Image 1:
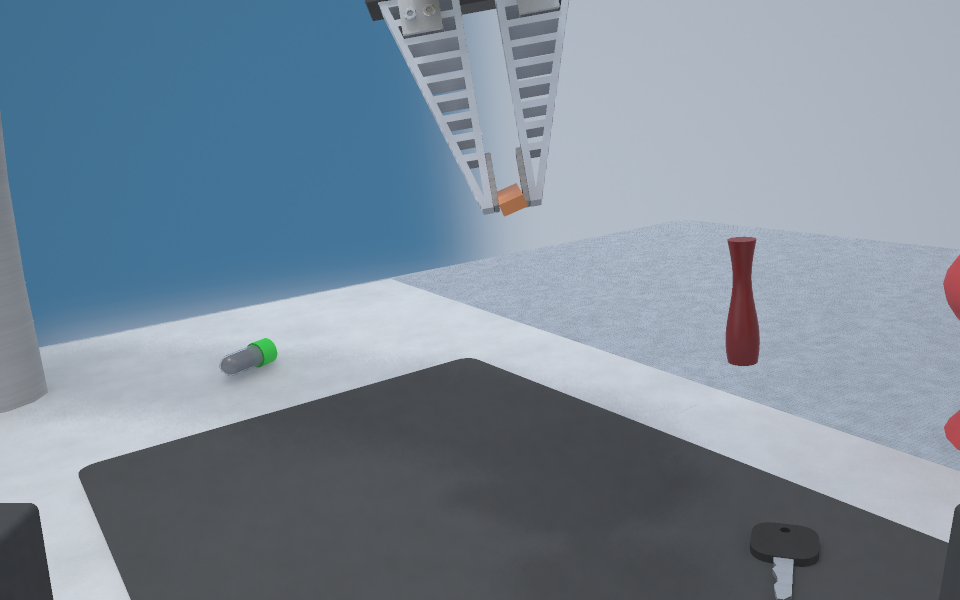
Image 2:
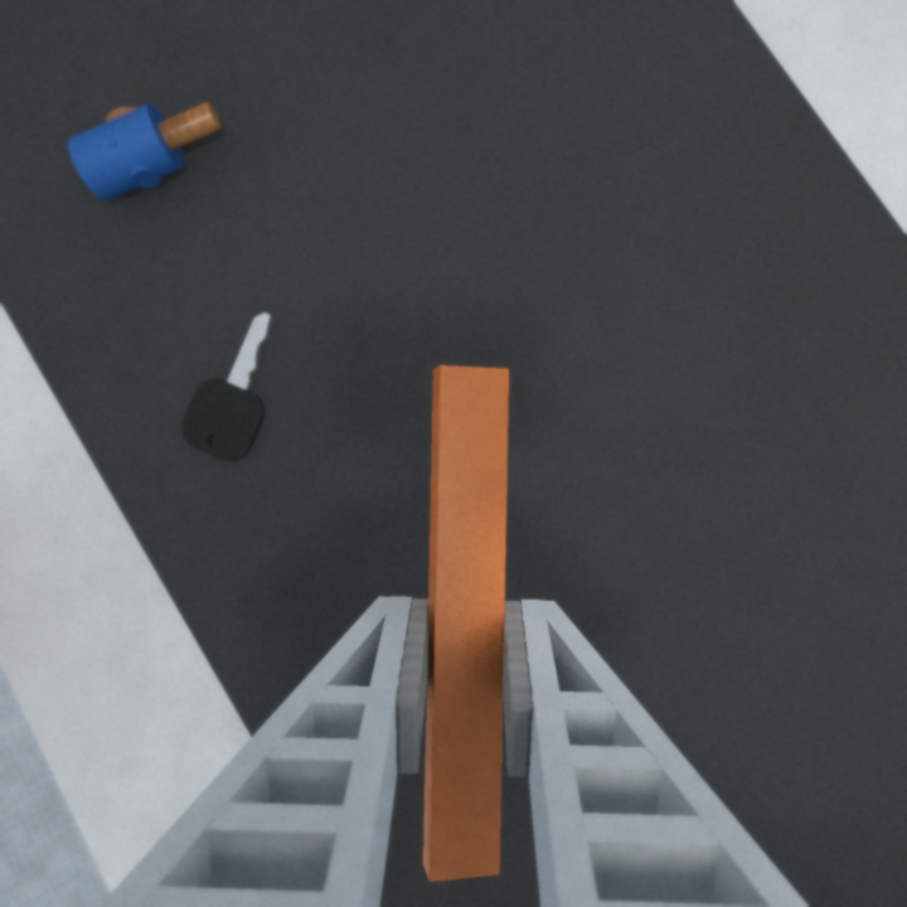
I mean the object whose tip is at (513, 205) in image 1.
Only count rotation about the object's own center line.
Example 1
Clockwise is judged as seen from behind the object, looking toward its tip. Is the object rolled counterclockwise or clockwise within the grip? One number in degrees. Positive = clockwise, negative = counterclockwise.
14.1
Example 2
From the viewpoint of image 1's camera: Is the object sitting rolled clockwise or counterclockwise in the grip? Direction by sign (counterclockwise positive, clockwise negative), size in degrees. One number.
14.1
